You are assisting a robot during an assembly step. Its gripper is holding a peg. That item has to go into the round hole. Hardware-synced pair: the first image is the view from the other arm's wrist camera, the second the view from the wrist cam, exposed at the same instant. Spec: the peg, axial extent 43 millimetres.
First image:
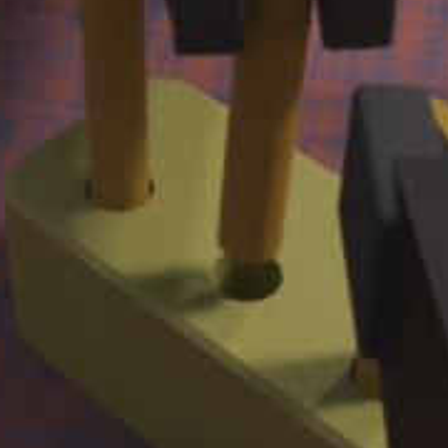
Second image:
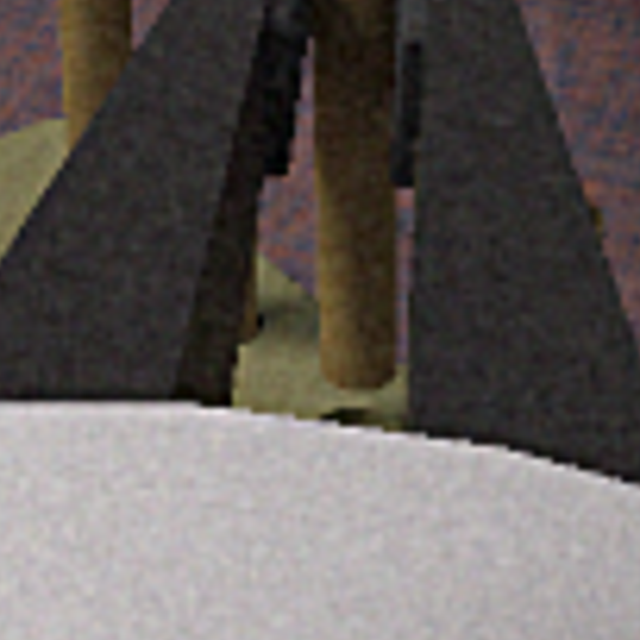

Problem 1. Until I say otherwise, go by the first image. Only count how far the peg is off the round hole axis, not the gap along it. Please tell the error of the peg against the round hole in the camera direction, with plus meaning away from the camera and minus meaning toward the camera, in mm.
-1.2 mm

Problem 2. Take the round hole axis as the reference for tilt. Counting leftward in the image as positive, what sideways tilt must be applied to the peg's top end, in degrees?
3.0°
